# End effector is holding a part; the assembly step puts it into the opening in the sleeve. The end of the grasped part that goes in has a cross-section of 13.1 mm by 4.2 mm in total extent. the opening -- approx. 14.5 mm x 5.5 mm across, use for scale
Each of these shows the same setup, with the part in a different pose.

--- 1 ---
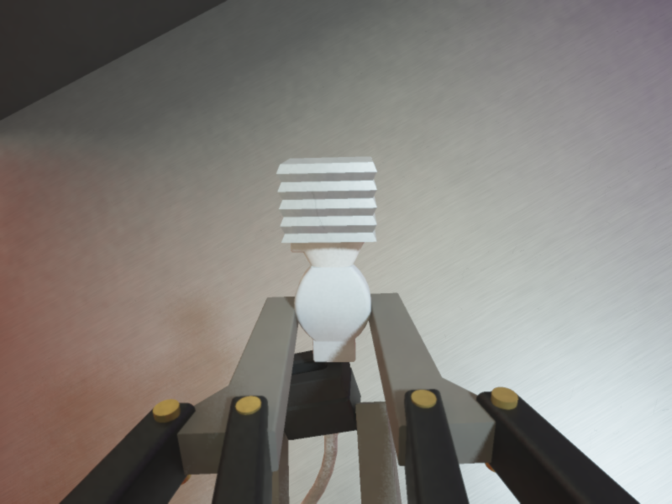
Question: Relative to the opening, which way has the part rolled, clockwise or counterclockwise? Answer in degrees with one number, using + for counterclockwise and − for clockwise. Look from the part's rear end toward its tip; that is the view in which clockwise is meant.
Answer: +3
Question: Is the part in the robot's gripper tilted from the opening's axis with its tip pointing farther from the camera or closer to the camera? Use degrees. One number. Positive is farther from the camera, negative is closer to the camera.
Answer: -1
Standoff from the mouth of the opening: 1.6 mm

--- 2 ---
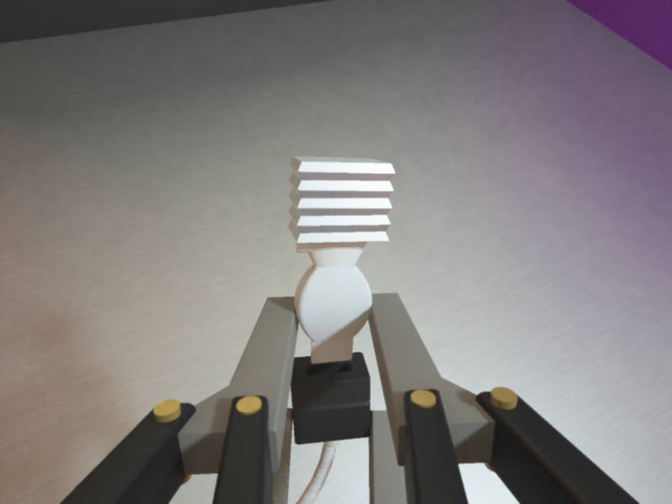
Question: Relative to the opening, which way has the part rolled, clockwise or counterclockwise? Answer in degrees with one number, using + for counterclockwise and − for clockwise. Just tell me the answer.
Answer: +8
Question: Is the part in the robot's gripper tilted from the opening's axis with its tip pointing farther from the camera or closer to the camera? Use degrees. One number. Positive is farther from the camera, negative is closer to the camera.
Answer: 0
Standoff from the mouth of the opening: 5.5 mm

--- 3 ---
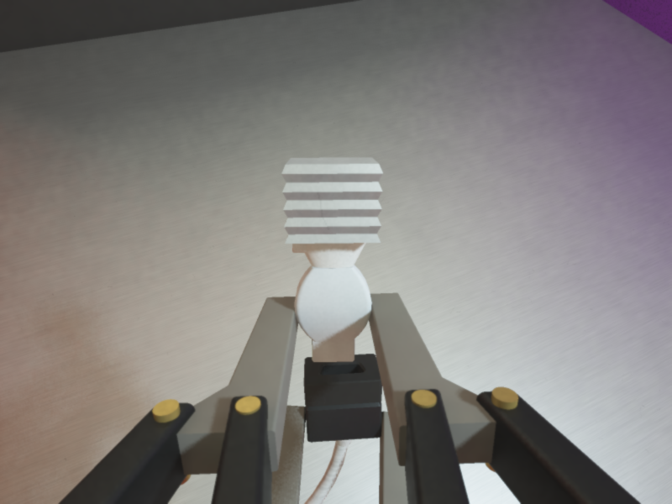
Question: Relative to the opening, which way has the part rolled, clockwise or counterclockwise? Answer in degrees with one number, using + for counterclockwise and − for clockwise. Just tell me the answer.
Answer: -2
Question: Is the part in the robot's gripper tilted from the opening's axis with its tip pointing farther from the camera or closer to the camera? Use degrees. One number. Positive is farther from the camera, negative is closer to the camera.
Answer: +1
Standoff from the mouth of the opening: 7.4 mm

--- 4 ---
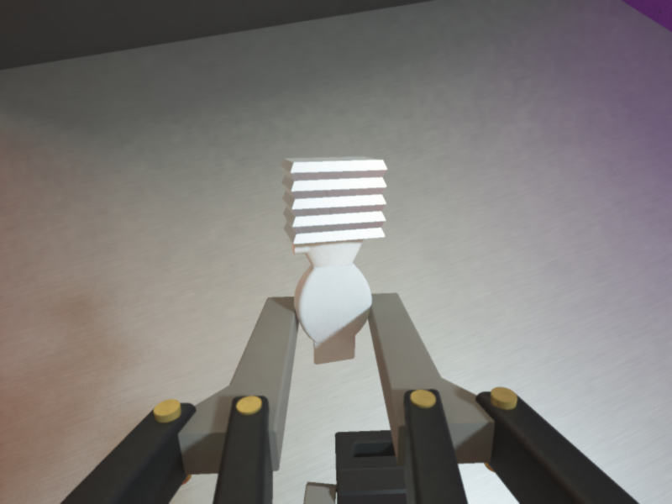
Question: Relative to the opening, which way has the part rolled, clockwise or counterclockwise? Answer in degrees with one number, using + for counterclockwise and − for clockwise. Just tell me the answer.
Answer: +14
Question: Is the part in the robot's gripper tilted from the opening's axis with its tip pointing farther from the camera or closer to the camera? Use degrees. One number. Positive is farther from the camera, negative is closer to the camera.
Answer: -1
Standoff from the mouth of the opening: 27.9 mm

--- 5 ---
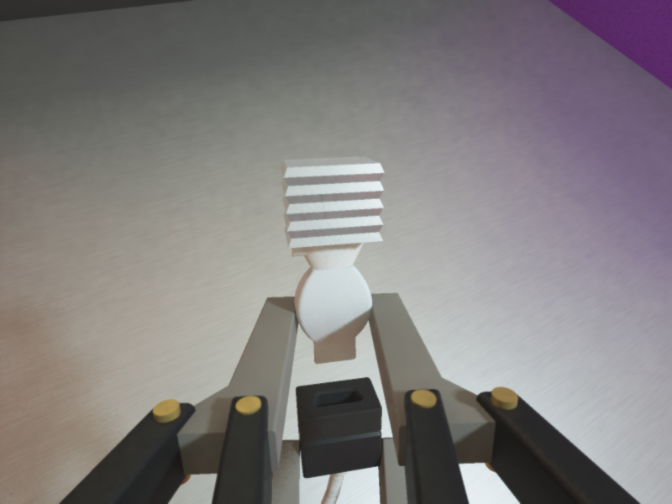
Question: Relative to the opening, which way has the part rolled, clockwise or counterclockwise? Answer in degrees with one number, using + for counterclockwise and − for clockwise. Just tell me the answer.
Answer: 0
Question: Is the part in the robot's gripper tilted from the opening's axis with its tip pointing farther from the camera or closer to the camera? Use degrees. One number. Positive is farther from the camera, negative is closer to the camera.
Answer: 0
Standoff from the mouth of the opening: 10.6 mm

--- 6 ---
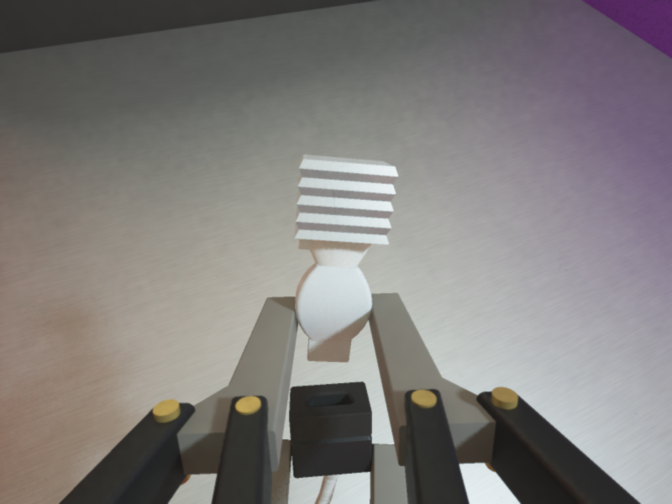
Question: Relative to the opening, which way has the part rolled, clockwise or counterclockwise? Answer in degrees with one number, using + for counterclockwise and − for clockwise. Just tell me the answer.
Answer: 0
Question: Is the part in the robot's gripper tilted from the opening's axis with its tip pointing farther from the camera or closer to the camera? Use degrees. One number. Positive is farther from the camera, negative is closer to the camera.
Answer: 0
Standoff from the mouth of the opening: 12.6 mm

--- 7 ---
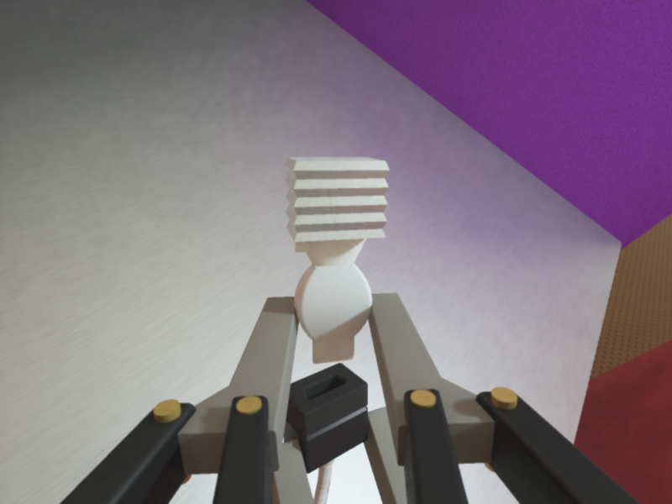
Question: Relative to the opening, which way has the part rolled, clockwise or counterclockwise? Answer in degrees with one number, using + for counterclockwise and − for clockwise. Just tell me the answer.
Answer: -21
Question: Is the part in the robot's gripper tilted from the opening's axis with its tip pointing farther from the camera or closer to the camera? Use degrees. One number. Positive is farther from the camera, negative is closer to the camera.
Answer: -2
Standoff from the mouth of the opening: 10.9 mm

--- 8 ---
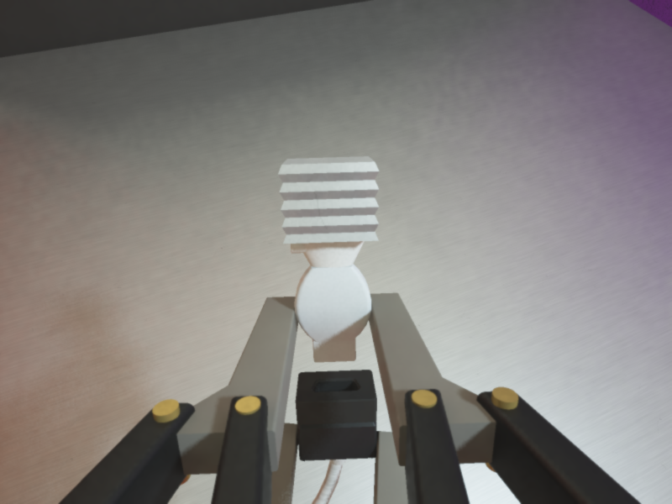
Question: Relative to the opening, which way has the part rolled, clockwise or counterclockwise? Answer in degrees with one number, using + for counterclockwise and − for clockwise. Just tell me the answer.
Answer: 0
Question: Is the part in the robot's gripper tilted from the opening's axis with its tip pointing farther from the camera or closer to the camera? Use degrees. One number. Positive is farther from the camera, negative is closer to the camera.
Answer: 0
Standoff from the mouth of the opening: 9.7 mm
